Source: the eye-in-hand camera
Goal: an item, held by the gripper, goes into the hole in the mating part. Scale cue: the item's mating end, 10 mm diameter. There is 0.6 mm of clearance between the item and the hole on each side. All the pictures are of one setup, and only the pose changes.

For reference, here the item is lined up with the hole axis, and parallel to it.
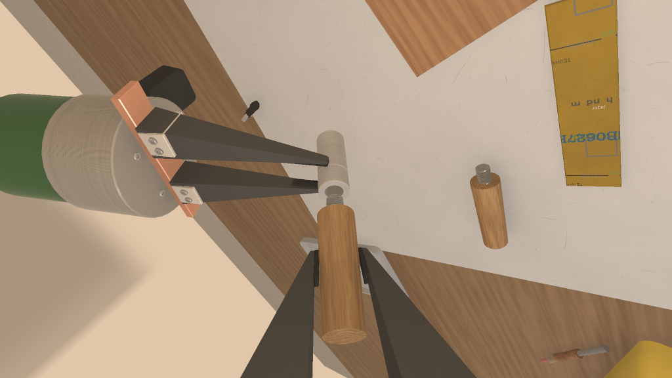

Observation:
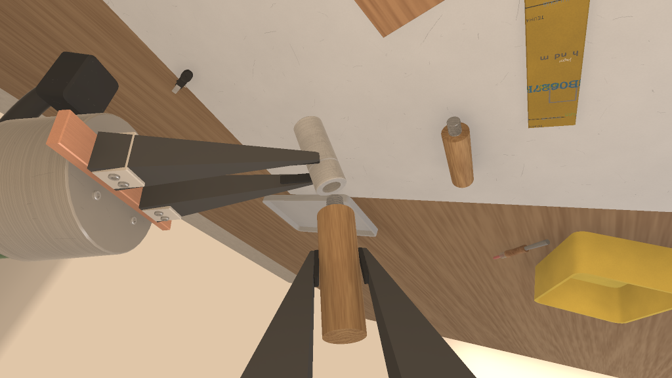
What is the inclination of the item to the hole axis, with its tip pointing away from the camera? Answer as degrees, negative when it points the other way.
17

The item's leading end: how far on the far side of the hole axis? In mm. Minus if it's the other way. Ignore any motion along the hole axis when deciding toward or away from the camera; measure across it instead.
4

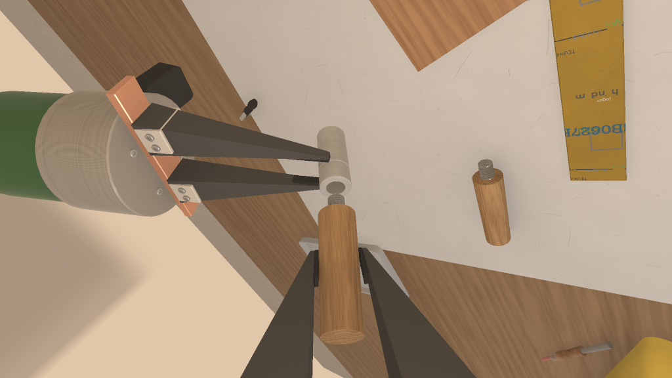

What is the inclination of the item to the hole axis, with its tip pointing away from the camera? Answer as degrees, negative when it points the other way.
-1

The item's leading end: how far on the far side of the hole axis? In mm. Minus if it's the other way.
4

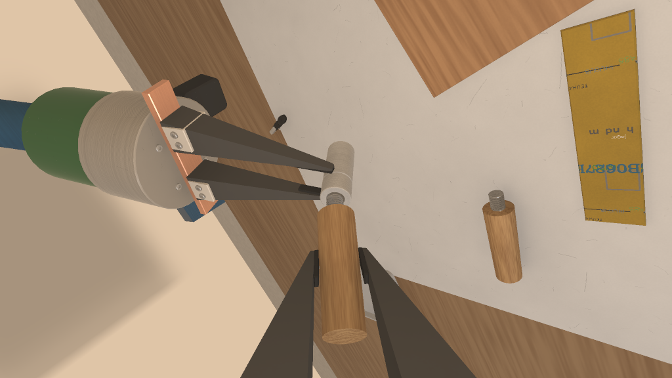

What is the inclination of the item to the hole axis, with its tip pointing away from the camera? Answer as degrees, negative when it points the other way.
-4

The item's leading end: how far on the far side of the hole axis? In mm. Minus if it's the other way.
-4

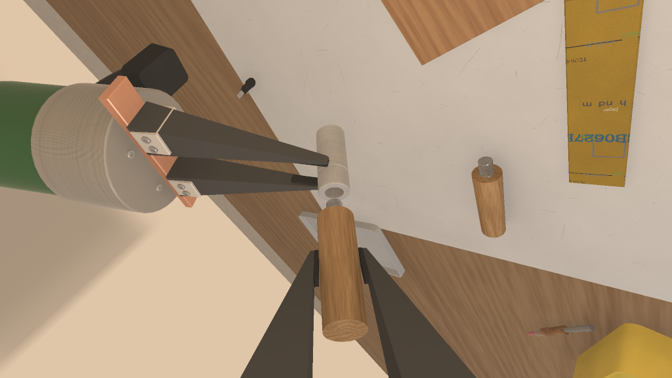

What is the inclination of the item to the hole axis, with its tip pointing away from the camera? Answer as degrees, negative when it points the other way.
14

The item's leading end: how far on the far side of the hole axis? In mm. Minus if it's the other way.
6

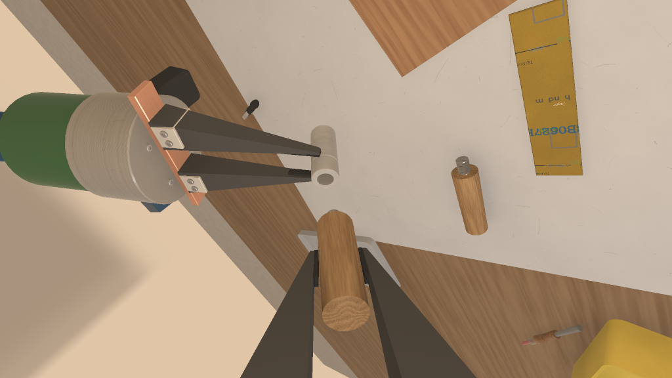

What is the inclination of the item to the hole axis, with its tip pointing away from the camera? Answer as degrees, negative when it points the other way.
22

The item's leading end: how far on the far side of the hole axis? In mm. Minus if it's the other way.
1

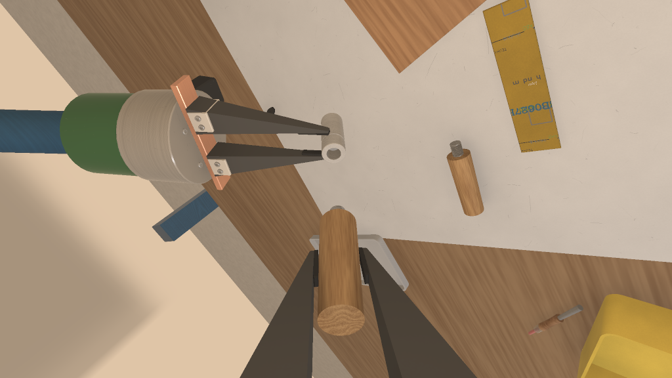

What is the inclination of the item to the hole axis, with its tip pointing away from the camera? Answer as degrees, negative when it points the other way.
11

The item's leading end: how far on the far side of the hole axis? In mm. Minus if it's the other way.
-7

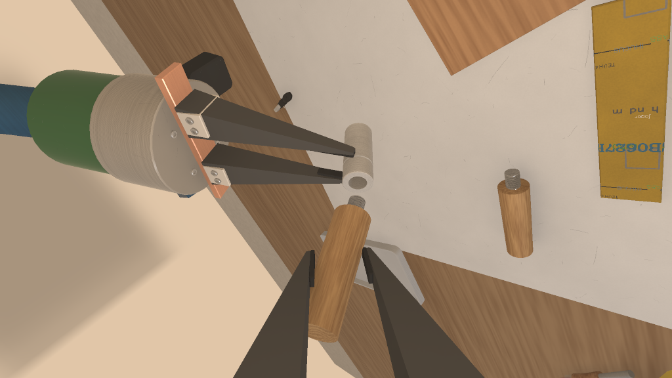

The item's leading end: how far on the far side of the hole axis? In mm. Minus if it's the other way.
2
